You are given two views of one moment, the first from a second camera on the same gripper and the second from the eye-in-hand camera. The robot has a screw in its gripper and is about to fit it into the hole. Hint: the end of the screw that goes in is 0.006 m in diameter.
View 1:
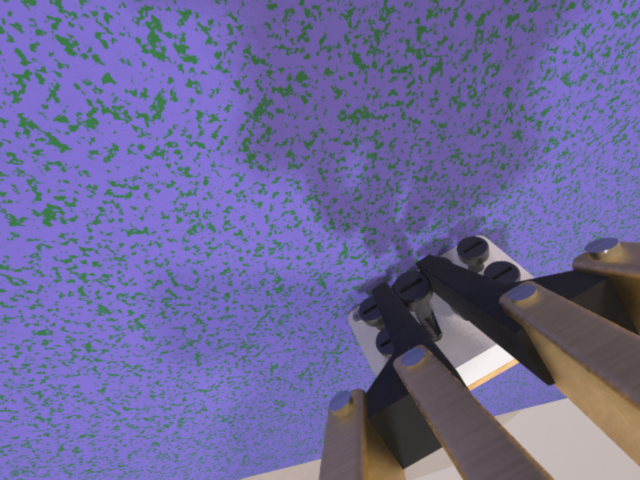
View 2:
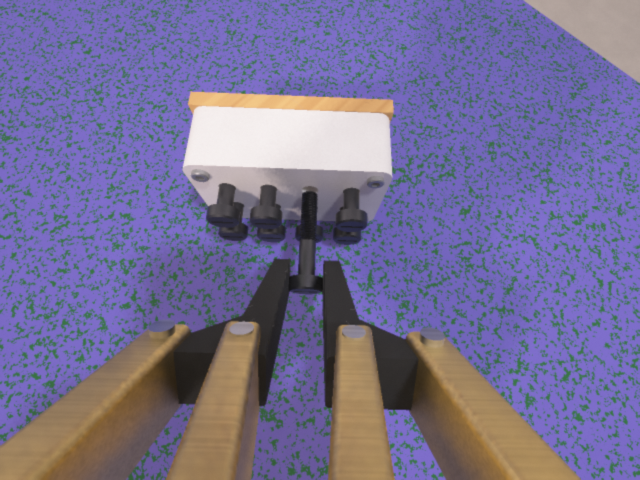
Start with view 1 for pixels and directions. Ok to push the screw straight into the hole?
Yes. It's lined up and straight, so guide it straight in.
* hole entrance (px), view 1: (434, 334)
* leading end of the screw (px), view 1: (433, 332)
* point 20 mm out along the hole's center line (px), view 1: (423, 310)
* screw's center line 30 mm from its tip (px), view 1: (415, 294)
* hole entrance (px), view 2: (310, 190)
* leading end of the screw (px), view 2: (309, 194)
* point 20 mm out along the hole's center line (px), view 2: (307, 241)
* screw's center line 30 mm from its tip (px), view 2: (306, 274)
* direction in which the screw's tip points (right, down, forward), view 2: [0.03, -0.94, 0.33]
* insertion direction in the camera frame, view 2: [0.03, -0.94, 0.33]
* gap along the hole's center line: 1.7 mm
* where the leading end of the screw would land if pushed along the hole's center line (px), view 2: (310, 190)
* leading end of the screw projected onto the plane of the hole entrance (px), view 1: (434, 334)
